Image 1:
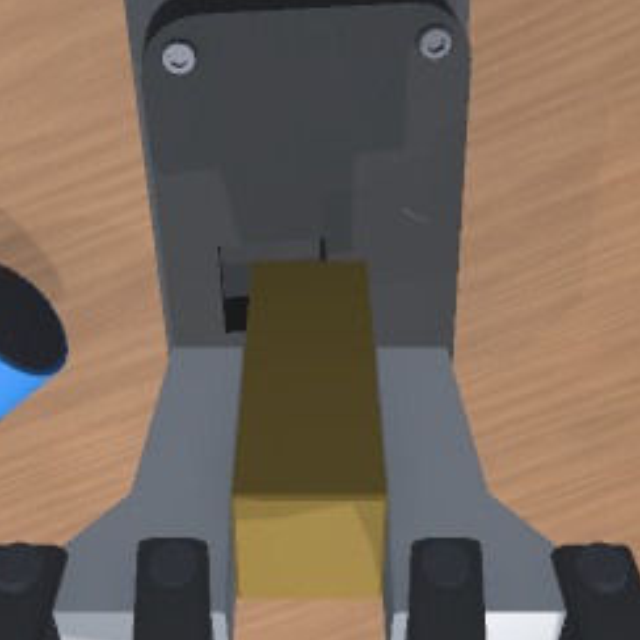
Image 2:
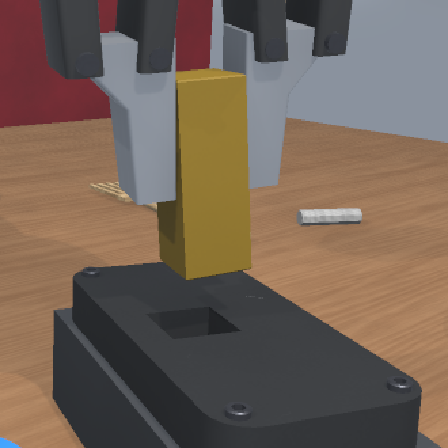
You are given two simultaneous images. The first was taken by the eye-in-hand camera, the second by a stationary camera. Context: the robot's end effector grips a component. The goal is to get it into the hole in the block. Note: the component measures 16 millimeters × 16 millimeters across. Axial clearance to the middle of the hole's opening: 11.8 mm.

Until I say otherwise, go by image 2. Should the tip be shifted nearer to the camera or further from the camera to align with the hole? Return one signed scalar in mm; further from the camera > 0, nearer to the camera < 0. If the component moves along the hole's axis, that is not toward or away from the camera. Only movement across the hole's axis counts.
-6
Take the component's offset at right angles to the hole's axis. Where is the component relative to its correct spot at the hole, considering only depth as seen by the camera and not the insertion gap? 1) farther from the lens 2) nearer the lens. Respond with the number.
1
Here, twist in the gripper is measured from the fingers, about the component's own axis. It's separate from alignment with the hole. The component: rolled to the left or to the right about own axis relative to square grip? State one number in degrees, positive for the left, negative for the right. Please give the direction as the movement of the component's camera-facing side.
0
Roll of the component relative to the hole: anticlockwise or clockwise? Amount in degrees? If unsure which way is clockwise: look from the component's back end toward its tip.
clockwise, 1 degree
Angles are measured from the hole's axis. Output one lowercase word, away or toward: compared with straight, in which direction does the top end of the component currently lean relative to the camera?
toward
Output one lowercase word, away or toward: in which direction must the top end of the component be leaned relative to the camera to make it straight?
away
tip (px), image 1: [309, 306]
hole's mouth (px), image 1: [274, 286]
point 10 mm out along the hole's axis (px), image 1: [278, 325]
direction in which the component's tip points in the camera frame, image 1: [0.00, -0.51, 0.86]
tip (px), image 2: [204, 265]
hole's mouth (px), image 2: [192, 322]
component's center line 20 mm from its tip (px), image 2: [201, 180]
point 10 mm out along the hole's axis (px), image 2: [194, 279]
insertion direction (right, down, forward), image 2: [-0.04, 0.98, 0.19]
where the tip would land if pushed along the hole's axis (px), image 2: [202, 313]
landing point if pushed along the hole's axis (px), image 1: [302, 261]
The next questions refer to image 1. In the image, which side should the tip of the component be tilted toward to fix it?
Left
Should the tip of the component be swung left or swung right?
It should be swung left.
